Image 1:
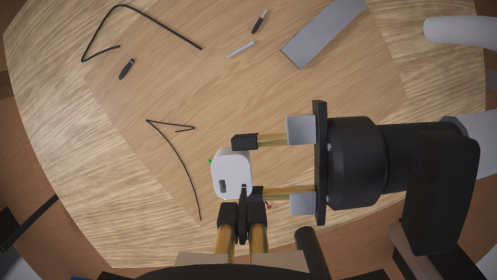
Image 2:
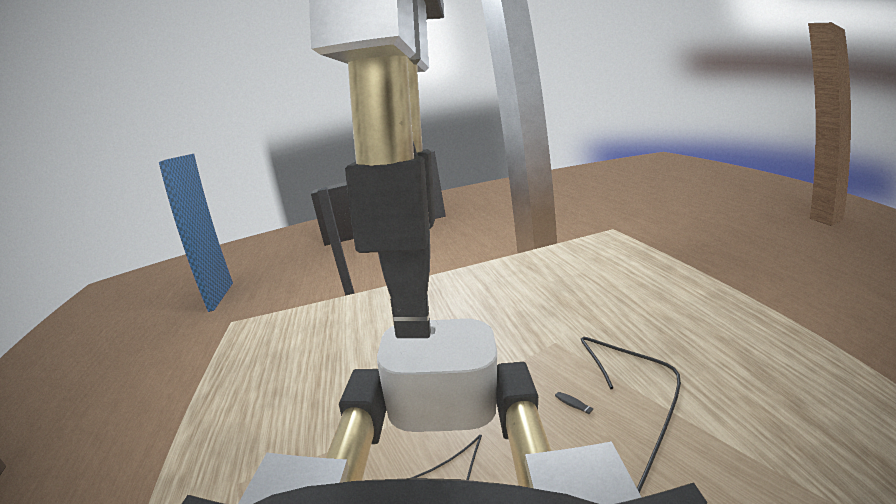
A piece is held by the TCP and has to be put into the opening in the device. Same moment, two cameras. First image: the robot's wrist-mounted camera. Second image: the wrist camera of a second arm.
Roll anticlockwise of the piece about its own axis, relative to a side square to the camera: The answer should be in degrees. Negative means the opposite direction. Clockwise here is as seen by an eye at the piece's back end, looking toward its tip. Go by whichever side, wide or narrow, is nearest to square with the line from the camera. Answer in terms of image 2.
-11
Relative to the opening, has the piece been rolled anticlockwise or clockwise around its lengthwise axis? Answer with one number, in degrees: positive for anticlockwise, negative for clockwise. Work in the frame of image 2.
-4
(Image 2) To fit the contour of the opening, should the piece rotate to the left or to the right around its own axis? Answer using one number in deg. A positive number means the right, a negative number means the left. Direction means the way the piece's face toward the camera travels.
4
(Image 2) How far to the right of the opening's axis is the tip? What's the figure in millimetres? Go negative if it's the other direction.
-1
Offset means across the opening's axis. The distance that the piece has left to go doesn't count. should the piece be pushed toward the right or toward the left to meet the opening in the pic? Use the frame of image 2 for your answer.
toward the right
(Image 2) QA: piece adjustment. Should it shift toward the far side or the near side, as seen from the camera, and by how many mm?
Far side, 14 mm
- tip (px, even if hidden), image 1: (244, 189)
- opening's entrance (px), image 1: (222, 186)
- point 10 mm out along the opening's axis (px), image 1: (221, 193)
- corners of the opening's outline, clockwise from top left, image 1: (218, 180), (224, 179), (226, 192), (220, 193)
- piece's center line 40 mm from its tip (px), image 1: (242, 230)
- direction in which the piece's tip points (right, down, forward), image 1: [0.00, -0.23, 0.97]
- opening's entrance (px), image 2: (418, 330)
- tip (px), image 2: (413, 335)
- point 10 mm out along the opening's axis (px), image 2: (414, 299)
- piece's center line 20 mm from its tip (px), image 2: (404, 257)
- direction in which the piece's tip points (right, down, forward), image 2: [0.05, 0.93, 0.35]
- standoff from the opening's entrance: 8 mm
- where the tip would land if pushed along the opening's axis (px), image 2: (416, 361)
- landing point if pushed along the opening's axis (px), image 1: (244, 184)
